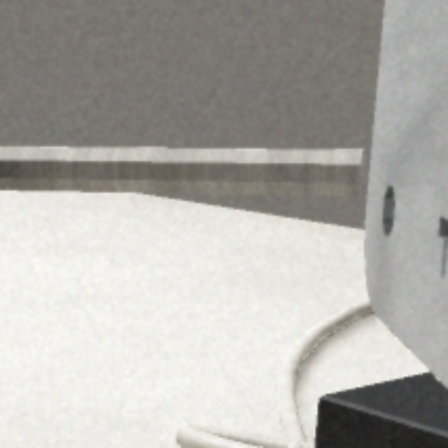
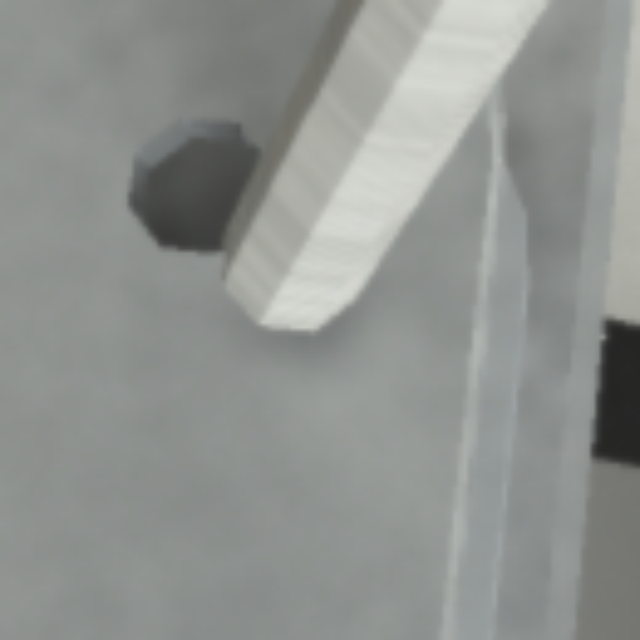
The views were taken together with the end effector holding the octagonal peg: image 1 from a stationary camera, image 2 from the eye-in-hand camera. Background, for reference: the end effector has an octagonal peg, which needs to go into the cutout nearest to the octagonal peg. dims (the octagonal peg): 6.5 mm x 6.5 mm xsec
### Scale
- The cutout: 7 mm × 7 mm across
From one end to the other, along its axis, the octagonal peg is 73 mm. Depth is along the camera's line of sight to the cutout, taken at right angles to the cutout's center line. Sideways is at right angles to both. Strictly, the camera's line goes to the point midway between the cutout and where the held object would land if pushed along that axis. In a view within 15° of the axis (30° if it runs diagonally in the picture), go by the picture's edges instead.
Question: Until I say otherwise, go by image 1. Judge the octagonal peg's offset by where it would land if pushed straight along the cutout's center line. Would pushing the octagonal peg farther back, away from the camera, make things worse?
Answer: Yes
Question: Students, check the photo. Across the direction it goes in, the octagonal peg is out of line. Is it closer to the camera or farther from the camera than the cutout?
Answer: Farther
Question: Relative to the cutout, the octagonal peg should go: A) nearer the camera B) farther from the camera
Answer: A
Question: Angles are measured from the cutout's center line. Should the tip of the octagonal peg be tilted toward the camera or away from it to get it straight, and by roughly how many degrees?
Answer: Away from the camera, 18°
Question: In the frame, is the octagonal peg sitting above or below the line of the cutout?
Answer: Above
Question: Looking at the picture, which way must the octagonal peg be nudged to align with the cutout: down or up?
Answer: Down
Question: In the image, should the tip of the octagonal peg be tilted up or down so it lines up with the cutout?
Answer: down
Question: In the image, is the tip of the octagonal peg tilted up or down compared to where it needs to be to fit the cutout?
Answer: up
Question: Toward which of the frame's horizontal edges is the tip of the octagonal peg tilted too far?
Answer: Toward the top edge
